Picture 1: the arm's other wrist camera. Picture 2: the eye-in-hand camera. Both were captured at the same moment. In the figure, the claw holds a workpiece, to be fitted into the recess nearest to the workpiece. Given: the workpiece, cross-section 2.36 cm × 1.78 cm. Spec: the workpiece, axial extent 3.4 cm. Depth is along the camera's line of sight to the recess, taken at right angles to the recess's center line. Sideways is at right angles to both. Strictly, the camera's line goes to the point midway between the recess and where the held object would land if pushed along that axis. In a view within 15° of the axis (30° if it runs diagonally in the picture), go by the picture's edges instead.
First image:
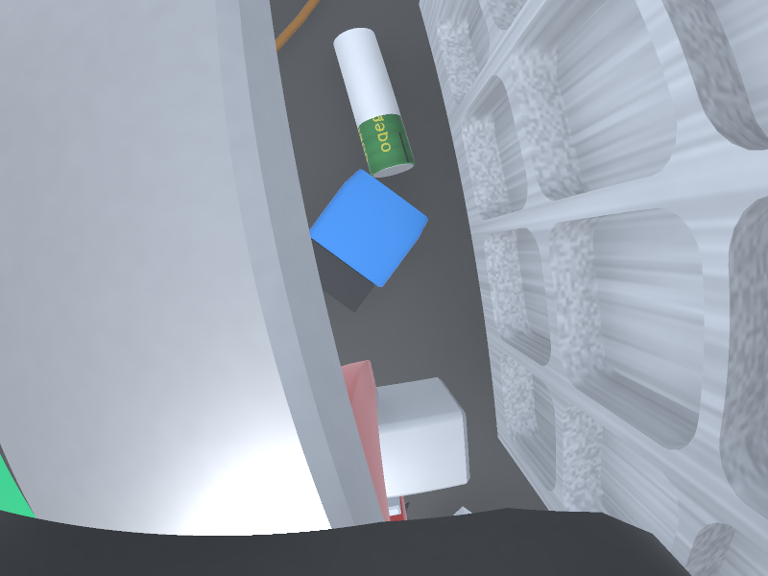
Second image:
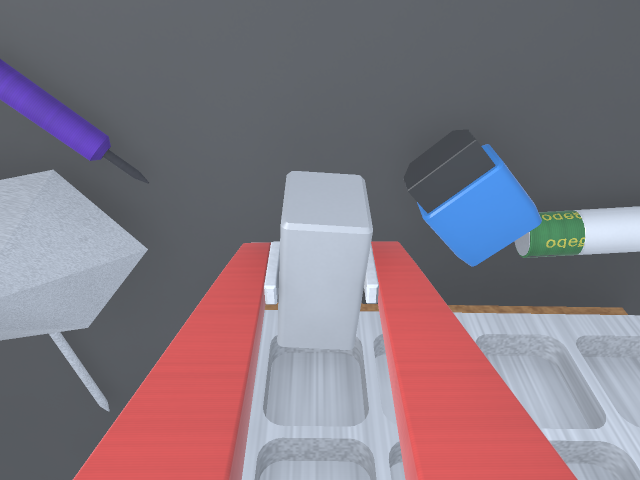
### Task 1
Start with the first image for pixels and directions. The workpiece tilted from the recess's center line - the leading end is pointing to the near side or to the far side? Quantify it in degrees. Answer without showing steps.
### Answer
3 degrees to the far side

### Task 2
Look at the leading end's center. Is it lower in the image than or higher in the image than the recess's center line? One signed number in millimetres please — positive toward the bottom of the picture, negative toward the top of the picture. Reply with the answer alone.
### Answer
-2

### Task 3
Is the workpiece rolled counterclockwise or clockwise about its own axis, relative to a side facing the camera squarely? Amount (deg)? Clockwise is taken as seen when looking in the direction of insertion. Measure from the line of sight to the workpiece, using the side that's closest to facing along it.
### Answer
27 degrees clockwise

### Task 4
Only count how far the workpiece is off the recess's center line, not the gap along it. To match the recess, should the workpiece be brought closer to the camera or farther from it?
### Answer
Closer

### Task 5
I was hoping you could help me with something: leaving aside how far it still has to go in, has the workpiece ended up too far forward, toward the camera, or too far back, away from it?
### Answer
back

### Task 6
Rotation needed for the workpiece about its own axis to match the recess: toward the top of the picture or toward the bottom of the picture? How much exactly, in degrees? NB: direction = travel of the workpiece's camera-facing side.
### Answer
0 degrees
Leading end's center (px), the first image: (454, 426)
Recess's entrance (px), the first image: (525, 418)
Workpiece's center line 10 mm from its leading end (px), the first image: (411, 434)
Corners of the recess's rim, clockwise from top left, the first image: (498, 348), (553, 389), (555, 500), (506, 436)
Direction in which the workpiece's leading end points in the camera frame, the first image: [0.99, -0.14, 0.08]
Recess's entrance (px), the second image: (316, 373)
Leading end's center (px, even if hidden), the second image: (315, 315)
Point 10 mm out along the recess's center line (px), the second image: (316, 345)
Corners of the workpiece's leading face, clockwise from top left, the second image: (286, 284), (345, 288), (350, 350), (280, 346)
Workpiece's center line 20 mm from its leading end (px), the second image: (321, 249)
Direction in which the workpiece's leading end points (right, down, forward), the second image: [-0.07, 0.82, 0.57]
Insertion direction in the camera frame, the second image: [-0.02, 0.84, 0.54]
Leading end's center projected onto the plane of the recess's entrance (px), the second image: (314, 358)
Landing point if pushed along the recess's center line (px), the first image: (517, 410)

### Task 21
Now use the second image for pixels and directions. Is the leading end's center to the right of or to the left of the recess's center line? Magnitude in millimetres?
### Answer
0 mm

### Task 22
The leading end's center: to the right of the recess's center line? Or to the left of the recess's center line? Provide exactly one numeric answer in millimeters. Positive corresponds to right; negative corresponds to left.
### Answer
0
